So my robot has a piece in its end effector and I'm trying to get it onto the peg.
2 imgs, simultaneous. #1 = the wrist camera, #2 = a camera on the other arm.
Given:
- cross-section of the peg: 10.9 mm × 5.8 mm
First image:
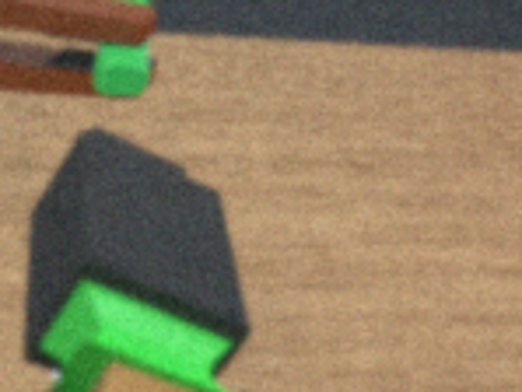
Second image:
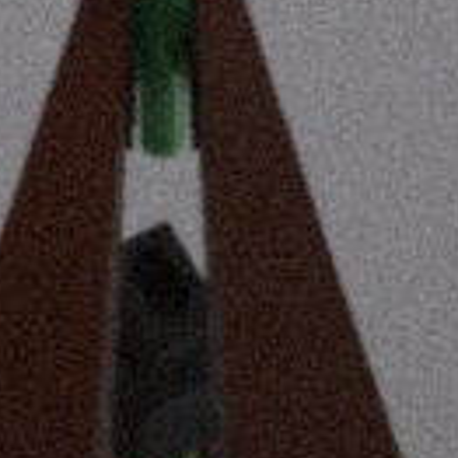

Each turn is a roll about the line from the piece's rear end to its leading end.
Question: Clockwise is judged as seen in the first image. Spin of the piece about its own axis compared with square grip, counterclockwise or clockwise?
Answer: Clockwise
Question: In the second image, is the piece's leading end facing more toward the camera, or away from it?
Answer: Toward
